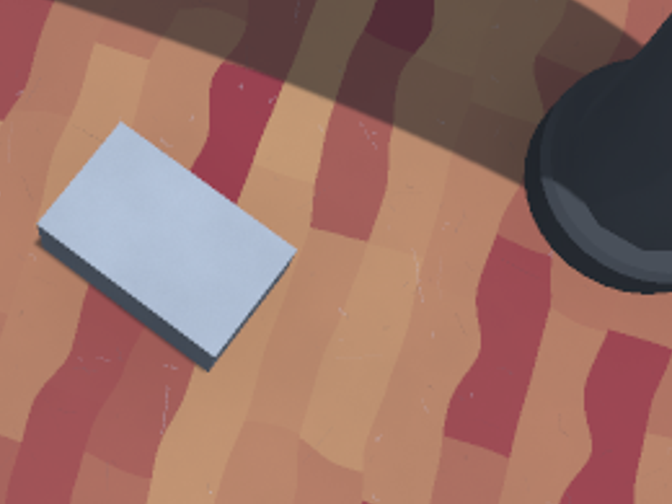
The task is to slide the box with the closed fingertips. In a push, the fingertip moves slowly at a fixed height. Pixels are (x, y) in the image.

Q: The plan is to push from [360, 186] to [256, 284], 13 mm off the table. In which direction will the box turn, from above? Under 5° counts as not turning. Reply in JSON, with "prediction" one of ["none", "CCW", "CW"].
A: {"prediction": "CW"}
